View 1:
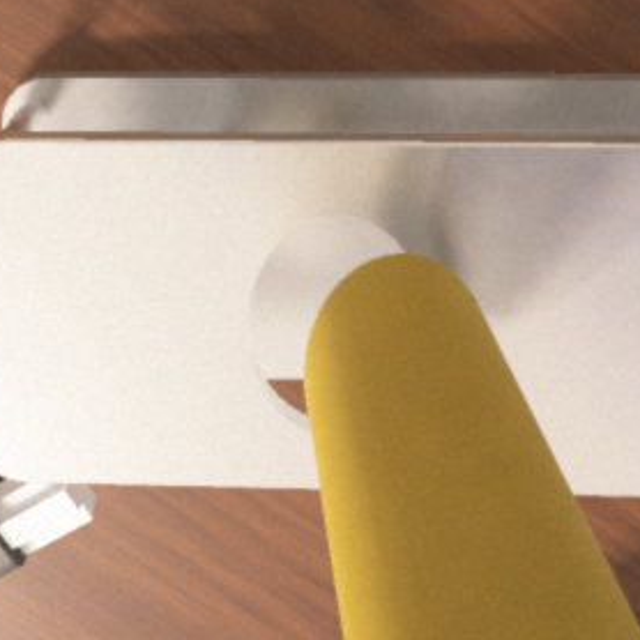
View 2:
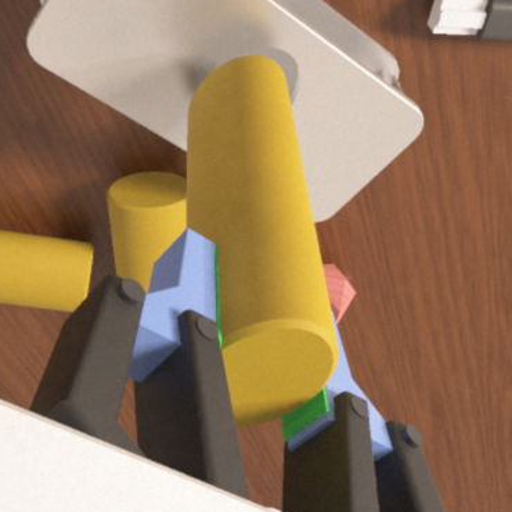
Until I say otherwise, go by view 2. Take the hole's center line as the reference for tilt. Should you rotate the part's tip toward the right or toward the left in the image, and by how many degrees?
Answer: Toward the left, 2°
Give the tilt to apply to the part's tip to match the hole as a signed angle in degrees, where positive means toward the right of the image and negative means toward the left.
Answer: -2°
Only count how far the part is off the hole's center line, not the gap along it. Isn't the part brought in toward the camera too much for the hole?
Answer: Yes
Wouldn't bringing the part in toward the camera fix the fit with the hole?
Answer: No
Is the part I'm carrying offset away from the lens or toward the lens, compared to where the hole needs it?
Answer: It's offset toward the lens.
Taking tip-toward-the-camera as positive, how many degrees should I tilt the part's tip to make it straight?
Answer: 2 degrees
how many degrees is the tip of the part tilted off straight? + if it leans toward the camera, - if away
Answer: -2°
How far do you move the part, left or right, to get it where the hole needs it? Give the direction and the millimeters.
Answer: 5 mm right
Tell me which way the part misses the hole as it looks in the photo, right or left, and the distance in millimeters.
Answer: Left, 5 millimeters
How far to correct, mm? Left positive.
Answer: -5 mm
